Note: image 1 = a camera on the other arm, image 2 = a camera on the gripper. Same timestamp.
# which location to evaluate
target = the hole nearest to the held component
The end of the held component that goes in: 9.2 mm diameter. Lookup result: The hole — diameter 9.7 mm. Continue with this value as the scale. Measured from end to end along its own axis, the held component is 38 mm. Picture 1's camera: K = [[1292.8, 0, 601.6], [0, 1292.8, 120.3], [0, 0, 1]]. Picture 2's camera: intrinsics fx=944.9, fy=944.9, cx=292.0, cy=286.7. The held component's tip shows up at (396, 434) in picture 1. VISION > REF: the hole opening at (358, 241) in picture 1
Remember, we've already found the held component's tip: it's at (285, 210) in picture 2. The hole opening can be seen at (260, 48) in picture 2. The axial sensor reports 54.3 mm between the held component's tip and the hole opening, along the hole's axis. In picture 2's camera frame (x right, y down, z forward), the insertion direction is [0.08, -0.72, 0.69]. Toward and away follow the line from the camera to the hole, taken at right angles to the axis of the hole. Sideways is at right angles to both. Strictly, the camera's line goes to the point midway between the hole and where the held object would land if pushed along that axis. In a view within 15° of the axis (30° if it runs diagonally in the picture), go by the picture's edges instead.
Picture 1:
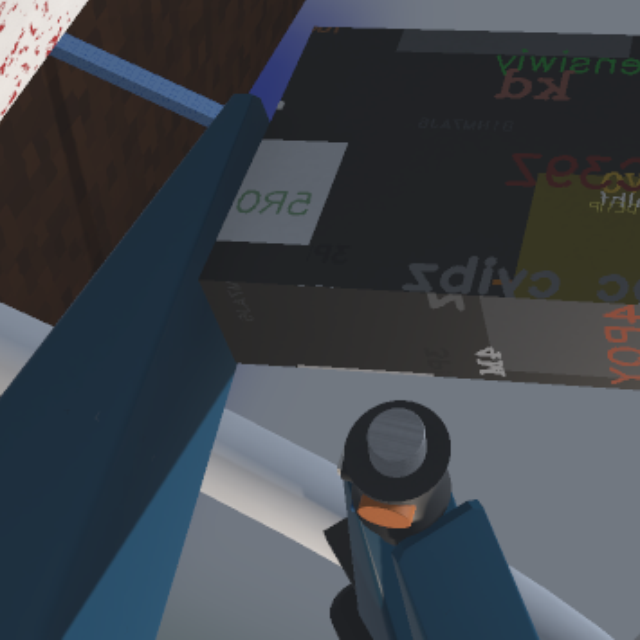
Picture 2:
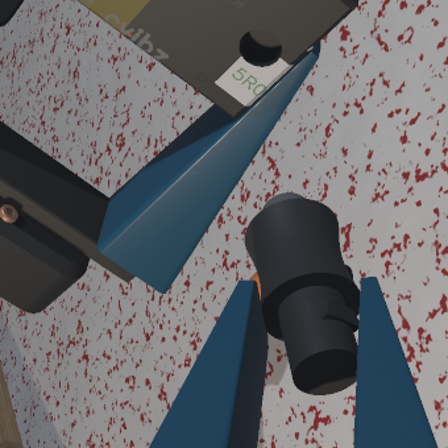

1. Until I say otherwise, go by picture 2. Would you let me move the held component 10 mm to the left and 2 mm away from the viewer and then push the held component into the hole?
Not yet. Swing the held component's tail end 14 deg to the left and 2 deg away from the viewer, pivoting on its tip. Then make that move, and guide it straight in.
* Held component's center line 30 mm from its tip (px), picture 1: (402, 499)
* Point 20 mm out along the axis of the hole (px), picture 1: (388, 340)
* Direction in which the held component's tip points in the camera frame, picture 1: [0.09, -0.58, -0.81]
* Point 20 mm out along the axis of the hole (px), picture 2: (250, 100)
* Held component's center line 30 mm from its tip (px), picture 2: (317, 332)
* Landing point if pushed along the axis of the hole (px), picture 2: (305, 48)
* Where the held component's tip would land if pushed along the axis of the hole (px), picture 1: (318, 197)
